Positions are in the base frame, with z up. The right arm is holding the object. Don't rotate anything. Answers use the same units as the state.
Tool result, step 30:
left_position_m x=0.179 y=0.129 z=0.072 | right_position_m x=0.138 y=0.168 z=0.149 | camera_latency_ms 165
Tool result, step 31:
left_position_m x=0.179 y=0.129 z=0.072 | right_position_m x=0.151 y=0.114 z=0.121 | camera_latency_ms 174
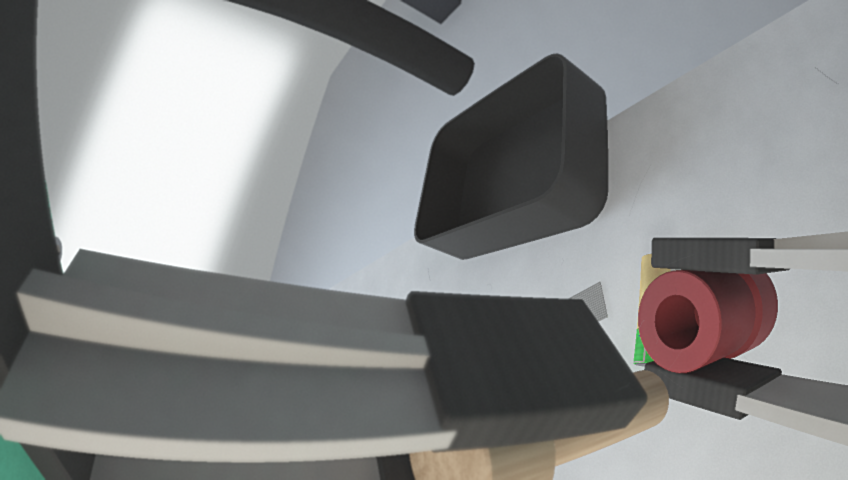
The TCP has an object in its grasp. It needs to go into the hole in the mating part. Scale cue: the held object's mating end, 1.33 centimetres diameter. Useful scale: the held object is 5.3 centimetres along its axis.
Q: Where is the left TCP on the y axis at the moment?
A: 0.129

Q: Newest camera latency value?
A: 174 ms

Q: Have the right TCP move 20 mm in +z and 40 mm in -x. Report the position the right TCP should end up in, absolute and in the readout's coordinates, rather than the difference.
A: x=0.111 y=0.114 z=0.141
